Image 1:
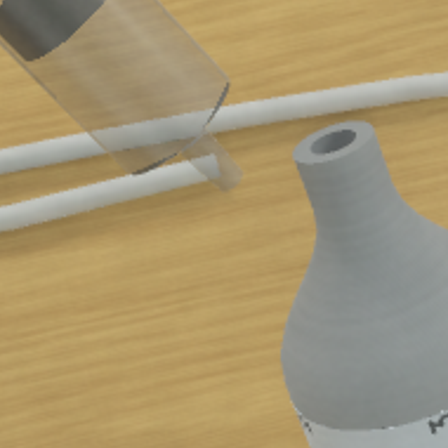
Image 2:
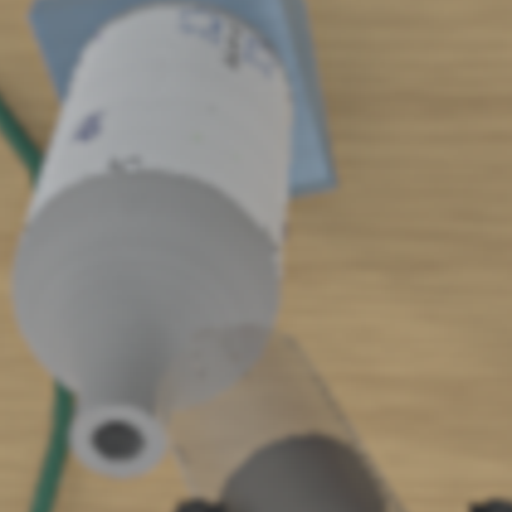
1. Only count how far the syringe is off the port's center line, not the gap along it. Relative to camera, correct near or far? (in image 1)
Far
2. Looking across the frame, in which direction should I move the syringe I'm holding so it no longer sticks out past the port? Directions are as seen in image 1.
To the right.
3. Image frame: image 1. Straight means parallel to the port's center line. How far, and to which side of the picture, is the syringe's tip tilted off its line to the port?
21° to the right
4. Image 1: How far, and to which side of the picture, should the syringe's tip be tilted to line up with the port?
21° to the left
